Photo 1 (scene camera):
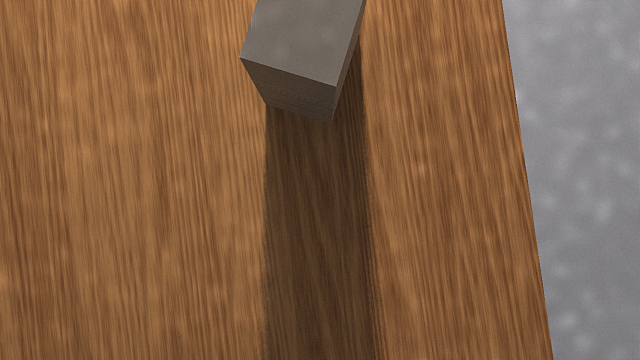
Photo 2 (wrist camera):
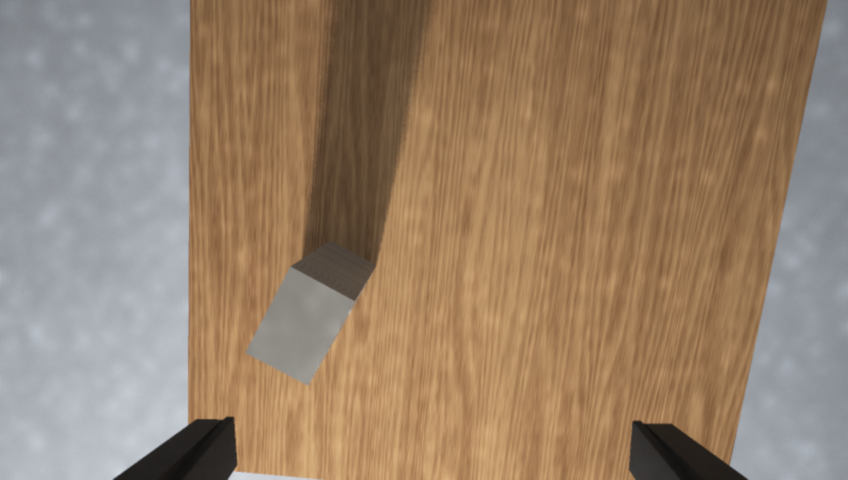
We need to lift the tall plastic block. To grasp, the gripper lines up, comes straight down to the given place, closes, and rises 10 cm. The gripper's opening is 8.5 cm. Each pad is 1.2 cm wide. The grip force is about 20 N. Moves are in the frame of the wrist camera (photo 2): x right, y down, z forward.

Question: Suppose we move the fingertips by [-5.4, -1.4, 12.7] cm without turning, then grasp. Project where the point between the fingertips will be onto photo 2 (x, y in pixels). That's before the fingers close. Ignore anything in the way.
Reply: [319, 299]

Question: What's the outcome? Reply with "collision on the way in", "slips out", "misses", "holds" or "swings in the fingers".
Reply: holds

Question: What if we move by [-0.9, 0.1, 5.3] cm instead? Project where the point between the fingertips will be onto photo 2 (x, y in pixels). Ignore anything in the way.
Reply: [402, 373]

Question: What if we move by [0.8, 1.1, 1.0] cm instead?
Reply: [463, 470]

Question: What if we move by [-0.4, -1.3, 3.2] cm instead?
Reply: [416, 344]

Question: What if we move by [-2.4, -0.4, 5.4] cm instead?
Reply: [359, 355]

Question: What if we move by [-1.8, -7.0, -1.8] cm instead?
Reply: [328, 88]
